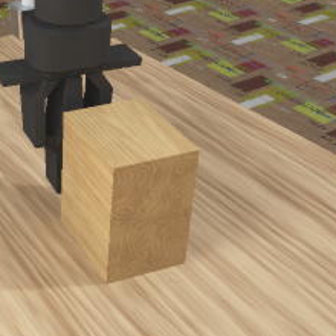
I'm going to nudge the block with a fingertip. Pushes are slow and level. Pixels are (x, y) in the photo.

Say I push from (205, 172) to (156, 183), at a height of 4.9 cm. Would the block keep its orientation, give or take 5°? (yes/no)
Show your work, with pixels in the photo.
In the photo, it goes mostly left.
The center of mass is at (123, 187). Projected to the push's height, it's at (124, 175).
The push's line passes below the center of mass.
Pushing left, below the center of mass, turns it clockwise.
Answer: no
